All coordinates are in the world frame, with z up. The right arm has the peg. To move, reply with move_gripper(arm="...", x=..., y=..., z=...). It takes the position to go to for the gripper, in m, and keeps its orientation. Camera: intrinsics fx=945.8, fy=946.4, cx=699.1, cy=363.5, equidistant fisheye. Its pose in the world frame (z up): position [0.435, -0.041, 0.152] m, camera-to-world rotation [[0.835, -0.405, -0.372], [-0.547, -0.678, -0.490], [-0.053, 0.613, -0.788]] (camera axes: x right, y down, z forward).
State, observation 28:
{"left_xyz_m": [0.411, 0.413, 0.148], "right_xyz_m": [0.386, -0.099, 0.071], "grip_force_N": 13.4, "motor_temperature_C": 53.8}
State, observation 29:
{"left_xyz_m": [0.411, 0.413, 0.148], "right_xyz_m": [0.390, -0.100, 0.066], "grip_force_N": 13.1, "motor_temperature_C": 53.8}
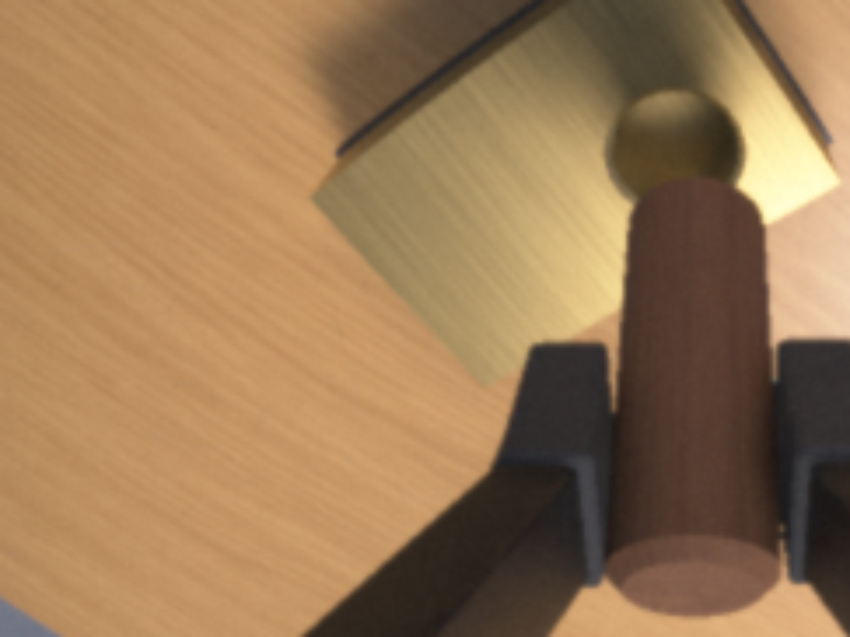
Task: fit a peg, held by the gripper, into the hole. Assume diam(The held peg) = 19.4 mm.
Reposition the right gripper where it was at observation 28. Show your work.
Now at [0.390, -0.100, 0.066]
Move by [-0.004, 0.001, 0.005]
x: 0.390 - 0.004 = 0.386
y: -0.100 + 0.001 = -0.099
z: 0.066 + 0.005 = 0.071
Answer: move_gripper(arm="right", x=0.386, y=-0.099, z=0.071)

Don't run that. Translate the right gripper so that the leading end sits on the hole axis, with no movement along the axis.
move_gripper(arm="right", x=0.389, y=-0.095, z=0.066)

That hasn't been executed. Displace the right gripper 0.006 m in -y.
move_gripper(arm="right", x=0.390, y=-0.106, z=0.066)
